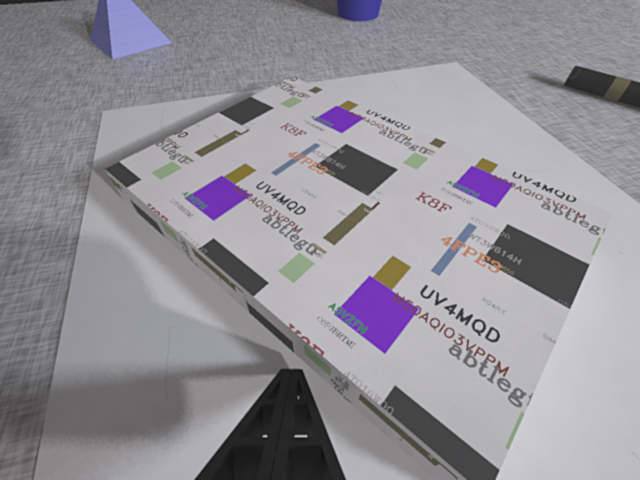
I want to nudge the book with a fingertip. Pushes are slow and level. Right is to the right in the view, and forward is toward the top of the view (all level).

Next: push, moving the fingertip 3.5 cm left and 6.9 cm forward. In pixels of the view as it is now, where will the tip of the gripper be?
(230, 236)

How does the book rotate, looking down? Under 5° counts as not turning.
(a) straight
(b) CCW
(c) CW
c

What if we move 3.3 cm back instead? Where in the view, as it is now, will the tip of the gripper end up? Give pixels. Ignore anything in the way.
(286, 479)

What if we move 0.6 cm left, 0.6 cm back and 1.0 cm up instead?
(272, 383)

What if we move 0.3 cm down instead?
(291, 377)

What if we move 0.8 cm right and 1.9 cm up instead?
(313, 356)
